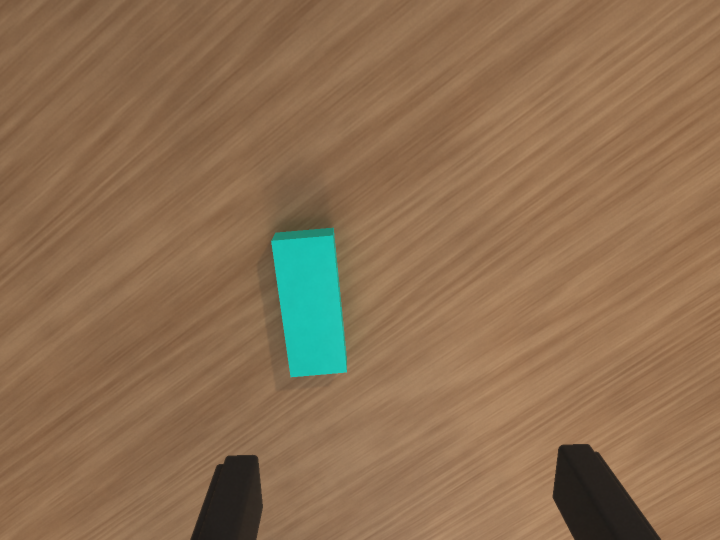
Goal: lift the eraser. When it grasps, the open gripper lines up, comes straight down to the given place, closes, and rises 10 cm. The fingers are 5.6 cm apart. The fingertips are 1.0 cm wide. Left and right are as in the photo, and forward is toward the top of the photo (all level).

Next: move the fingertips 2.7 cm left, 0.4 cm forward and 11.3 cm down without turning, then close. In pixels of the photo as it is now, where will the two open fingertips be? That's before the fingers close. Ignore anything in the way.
(235, 273) and (377, 270)

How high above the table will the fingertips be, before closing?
0.8 cm

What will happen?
It's held firmly, and lifts cleanly.
